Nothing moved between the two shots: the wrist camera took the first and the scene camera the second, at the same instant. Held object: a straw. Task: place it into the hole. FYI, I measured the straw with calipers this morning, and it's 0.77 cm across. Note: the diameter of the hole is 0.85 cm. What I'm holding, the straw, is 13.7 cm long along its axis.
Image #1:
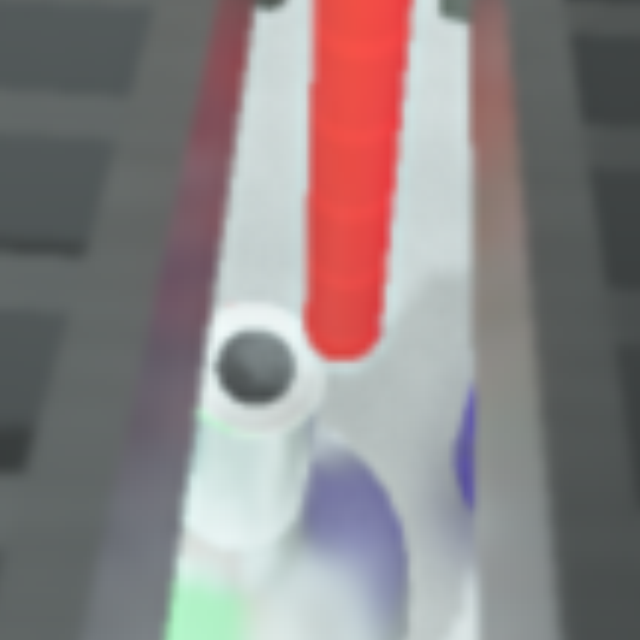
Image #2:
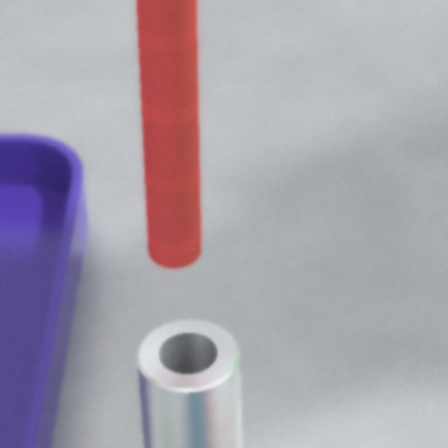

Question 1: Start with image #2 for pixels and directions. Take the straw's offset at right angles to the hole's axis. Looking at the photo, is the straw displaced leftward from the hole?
Yes

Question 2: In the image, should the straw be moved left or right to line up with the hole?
Right

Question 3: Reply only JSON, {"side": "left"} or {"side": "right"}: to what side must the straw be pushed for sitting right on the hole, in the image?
{"side": "right"}

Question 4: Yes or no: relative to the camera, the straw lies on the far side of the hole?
Yes

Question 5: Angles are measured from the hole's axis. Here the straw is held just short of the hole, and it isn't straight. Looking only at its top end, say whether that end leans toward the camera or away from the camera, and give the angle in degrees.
Toward the camera, 3.7°

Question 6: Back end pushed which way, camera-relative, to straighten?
Away from the camera.

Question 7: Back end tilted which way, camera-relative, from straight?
Toward the camera.
